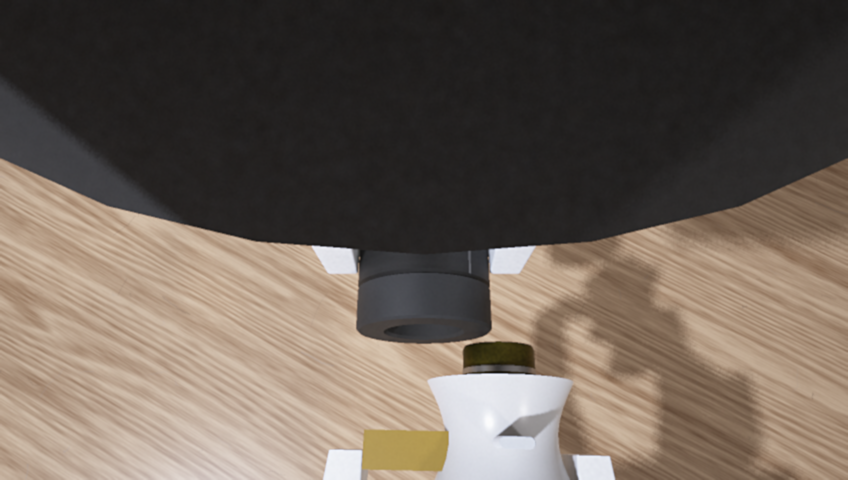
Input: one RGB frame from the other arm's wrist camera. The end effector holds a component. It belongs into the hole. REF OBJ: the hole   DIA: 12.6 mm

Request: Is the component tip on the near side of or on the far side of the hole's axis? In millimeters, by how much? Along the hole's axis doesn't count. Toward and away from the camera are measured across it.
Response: 3.2 mm to the far side
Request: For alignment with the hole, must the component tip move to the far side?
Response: no
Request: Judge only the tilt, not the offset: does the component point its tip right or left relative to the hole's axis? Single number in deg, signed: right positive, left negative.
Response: 1
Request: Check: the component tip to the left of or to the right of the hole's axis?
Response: right
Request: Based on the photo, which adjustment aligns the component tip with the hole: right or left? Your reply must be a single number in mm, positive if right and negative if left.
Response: -12.4
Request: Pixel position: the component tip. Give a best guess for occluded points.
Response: (498, 347)
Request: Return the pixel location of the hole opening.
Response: (424, 332)
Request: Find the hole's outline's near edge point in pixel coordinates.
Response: (421, 324)
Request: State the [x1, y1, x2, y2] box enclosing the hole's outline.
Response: [386, 324, 461, 339]
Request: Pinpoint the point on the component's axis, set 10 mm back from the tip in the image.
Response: (499, 409)
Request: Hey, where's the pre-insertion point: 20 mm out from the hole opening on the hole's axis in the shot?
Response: (424, 462)
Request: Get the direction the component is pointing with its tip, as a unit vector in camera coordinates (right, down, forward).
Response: [0.02, -0.93, 0.36]
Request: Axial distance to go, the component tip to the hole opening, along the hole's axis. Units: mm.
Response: 2.1 mm
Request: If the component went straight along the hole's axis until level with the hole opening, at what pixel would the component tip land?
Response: (497, 335)
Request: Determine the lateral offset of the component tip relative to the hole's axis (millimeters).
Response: 12.8
